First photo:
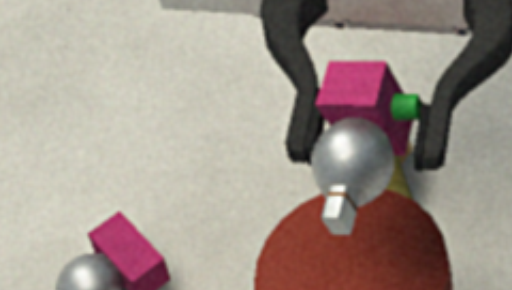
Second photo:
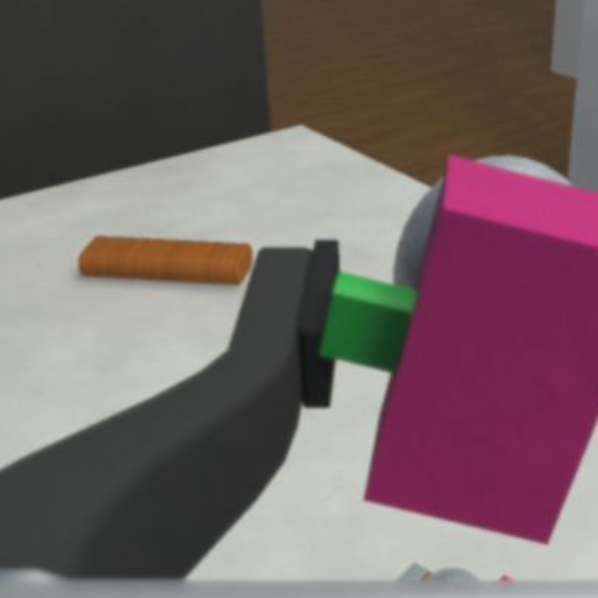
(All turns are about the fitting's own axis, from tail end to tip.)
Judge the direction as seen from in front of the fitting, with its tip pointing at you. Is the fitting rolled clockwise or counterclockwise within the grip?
counterclockwise

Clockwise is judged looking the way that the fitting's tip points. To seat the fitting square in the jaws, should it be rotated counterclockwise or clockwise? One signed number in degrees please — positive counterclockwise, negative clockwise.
13.5

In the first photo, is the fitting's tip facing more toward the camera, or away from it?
toward
